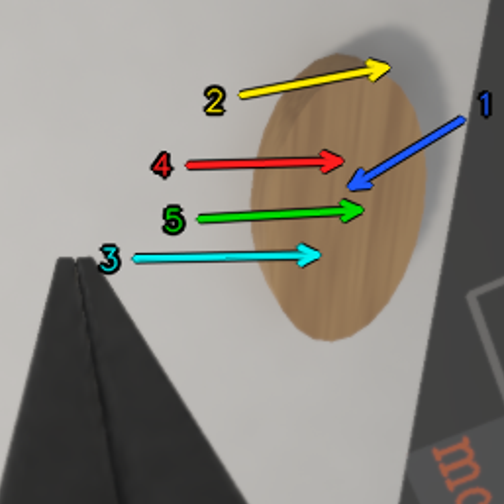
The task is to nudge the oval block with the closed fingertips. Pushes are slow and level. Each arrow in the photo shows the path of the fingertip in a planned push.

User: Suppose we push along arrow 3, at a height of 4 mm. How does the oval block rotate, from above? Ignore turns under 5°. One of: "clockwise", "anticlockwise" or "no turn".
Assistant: anticlockwise
